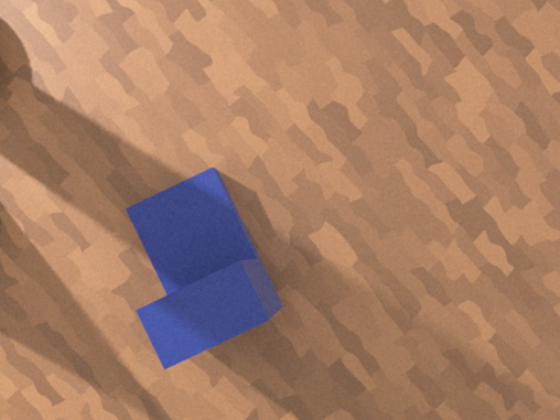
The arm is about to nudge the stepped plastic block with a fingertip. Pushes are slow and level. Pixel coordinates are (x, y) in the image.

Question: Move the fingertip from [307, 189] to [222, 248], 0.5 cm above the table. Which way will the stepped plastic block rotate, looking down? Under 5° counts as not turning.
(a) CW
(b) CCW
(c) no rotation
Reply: b
